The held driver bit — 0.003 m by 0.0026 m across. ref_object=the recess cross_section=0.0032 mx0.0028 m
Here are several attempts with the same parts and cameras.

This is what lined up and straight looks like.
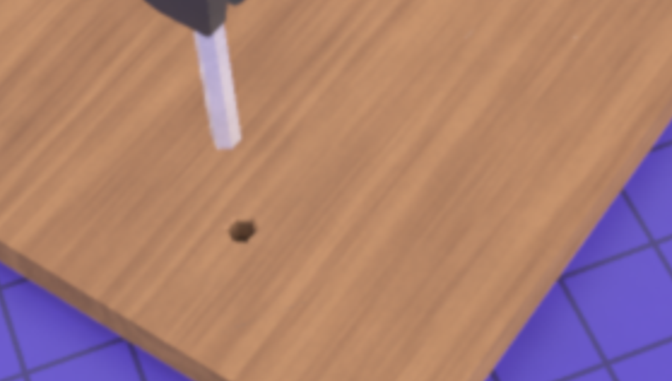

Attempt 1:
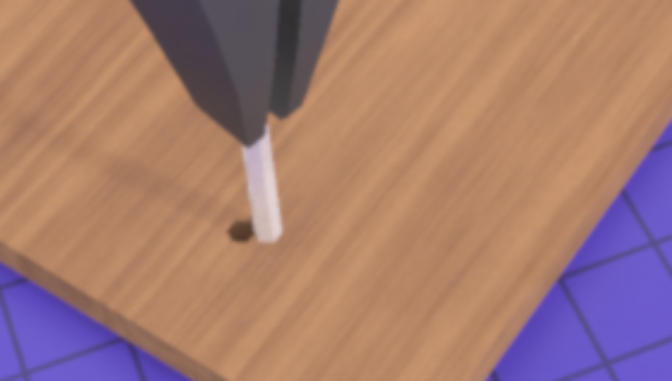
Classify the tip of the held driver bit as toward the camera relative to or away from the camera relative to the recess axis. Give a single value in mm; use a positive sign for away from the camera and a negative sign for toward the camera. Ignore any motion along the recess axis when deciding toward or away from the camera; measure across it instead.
-1.5
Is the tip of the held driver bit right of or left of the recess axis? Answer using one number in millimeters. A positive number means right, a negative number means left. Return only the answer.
2.9
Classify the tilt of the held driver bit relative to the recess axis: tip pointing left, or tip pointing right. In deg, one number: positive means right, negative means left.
0
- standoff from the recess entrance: 0.7 mm

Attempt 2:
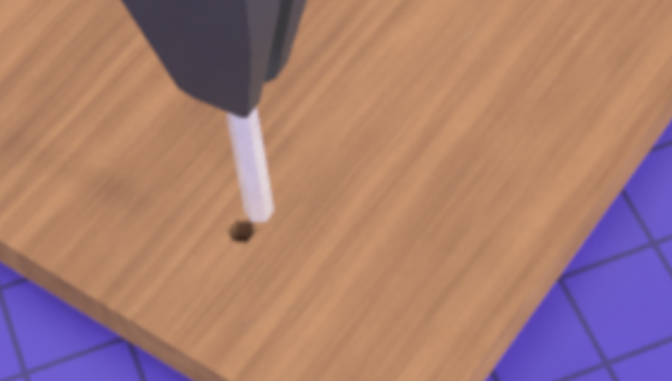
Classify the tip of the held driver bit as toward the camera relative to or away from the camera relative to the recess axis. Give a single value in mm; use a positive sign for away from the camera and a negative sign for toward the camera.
-4.6
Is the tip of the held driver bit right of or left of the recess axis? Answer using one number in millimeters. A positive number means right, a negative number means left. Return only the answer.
2.2
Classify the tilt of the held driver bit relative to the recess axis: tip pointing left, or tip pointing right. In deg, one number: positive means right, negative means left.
1
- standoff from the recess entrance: 9.2 mm

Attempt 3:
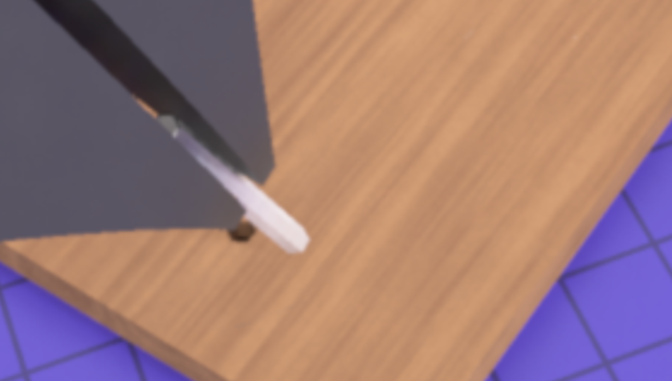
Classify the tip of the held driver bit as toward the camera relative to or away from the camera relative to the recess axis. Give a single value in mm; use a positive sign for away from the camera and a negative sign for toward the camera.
-4.5
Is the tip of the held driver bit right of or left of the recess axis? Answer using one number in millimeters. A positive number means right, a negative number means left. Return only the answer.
5.7
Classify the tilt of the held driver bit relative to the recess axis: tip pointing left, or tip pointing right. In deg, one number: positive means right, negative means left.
16
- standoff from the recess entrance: 3.0 mm

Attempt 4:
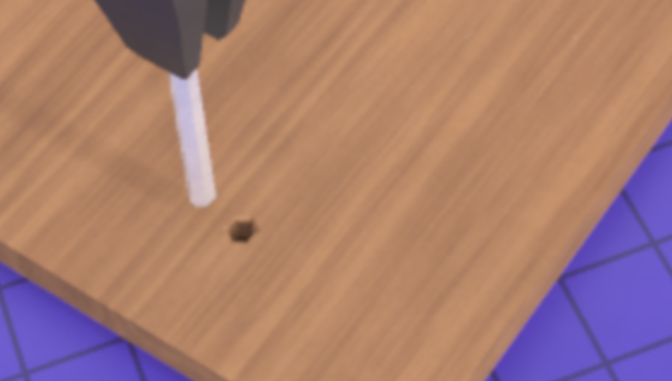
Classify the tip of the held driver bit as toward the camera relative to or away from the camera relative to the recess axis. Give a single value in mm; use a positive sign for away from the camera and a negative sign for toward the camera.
3.4
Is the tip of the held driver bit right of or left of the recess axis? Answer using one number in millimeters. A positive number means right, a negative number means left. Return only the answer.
-3.6
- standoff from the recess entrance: 2.2 mm

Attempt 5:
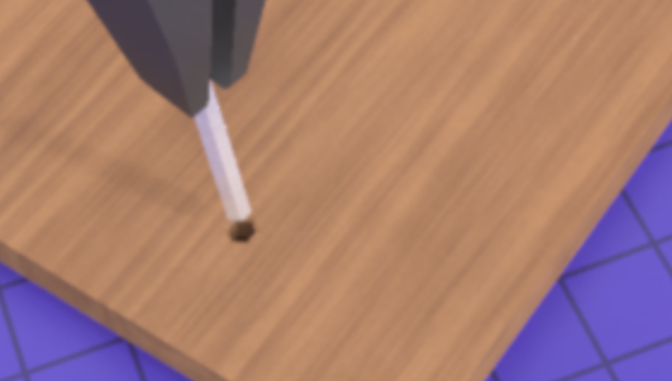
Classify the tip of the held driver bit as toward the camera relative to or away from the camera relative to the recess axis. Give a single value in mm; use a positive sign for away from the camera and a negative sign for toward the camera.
0.0
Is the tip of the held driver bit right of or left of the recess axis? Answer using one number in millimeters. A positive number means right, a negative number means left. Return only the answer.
0.0
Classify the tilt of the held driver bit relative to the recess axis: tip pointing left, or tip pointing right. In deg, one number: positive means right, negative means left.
5
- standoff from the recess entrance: 3.3 mm

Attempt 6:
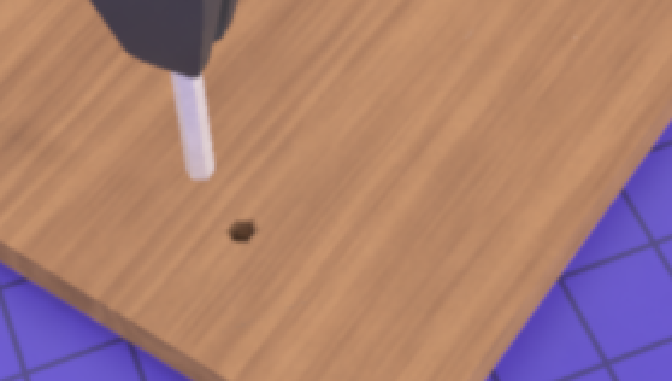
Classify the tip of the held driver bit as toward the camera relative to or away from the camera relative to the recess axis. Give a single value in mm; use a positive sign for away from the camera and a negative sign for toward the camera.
1.2
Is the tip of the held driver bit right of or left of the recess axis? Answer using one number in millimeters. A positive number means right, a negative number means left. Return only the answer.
-3.2
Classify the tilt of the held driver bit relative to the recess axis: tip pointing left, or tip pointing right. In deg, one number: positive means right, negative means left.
-1
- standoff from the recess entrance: 10.2 mm

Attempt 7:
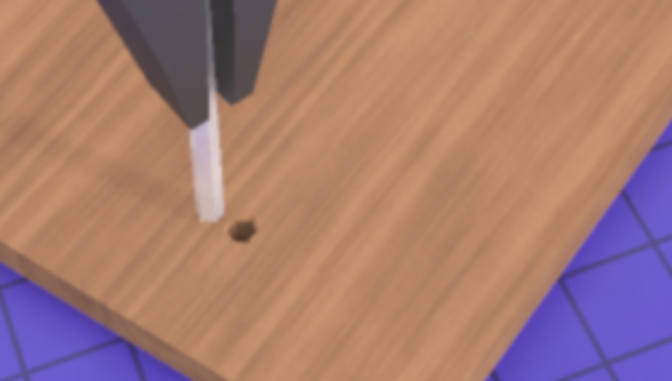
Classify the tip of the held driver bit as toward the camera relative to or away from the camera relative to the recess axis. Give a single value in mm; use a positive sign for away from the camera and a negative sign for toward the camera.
2.1
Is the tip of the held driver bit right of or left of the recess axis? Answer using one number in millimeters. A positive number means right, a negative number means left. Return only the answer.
-3.0
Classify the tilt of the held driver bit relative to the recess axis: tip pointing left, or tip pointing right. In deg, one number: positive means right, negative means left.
-3
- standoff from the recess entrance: 1.2 mm
